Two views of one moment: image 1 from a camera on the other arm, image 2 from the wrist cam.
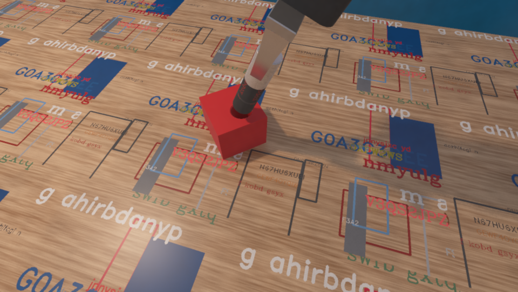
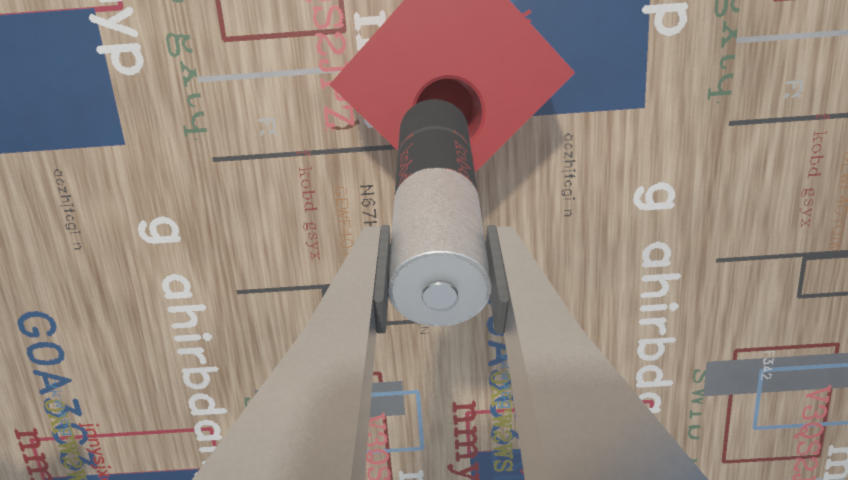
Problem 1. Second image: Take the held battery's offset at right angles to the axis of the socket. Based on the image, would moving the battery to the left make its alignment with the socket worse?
Yes
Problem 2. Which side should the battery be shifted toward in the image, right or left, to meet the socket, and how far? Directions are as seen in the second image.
Right, 5 mm
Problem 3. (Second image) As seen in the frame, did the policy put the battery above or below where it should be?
Below
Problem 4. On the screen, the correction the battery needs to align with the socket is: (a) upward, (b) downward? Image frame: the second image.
(a) upward
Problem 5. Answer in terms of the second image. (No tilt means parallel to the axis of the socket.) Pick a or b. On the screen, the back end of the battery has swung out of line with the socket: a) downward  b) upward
a
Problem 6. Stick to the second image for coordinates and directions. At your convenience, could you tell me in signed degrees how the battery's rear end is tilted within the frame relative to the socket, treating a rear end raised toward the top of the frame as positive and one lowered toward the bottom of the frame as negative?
-22°
